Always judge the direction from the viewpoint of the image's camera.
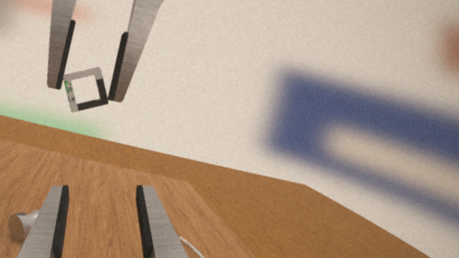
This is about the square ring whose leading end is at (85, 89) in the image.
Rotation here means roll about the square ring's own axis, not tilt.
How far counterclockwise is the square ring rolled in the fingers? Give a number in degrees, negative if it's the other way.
25
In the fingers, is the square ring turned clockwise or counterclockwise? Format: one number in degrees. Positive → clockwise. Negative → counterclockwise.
-25
